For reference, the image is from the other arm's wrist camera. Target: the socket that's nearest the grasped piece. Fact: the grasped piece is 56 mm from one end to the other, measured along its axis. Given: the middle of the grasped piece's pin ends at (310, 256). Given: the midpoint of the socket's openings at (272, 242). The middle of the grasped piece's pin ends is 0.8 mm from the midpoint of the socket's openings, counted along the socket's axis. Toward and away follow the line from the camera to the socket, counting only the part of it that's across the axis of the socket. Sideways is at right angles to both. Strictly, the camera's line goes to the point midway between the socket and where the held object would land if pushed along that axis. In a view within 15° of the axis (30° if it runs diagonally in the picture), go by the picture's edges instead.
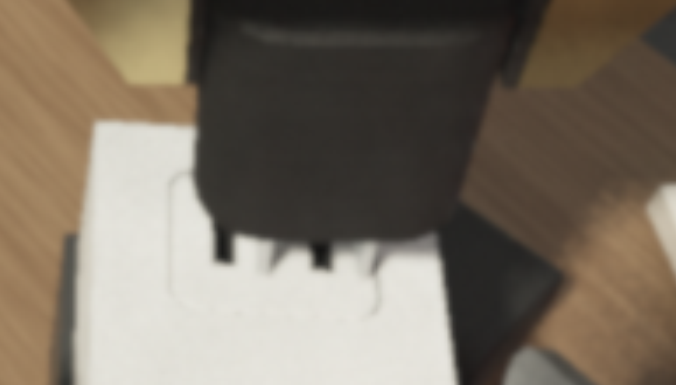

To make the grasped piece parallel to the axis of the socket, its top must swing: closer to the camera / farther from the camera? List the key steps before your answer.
If it were straight, the grasped piece would be seen about 35° from end-on
It's seen about 32° from end-on
Its top leans 35 - 32 = 3° closer to the camera, so its tip points farther from the camera
Answer: farther
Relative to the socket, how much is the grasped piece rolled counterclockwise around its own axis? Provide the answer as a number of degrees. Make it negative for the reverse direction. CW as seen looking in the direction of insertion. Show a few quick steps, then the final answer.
Across its tip, its midline runs from (255, 255) to (366, 257)
Matched to the socket, that would run from (255, 255) to (366, 257)
So it's rolled about 0°
Answer: 0
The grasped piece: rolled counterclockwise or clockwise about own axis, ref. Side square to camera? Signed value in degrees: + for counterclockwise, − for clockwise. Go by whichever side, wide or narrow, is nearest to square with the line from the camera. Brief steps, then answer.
Across its tip, its midline runs from (255, 255) to (366, 257)
Square to the camera, that would run from (255, 246) to (366, 267)
So it's rolled about 12° counterclockwise
Answer: +12
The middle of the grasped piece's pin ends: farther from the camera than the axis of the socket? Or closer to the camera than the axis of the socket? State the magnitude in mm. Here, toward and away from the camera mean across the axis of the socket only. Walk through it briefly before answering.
Tip at (310, 256), socket at (272, 242)
Gap along the axis ≈ 0.8 mm
Pushed straight in, it lands at (309, 259)
Its miss has a component of 4.6 px closer to the camera
Scale that way ≈ 6.29 px/mm
Offset = 4.6 / 6.29 = 0.7 mm
Answer: closer, 0.7 mm
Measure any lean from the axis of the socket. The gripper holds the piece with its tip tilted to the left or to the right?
The tip is tilted to the right.
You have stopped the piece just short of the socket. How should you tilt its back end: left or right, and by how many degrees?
Right, 5°
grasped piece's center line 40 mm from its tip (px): (345, 64)
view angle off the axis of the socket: 35 degrees
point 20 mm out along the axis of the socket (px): (300, 151)
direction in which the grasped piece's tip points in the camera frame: [0.06, 0.60, 0.80]
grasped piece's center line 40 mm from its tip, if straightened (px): (379, 58)
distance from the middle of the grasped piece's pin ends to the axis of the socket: 5.3 mm
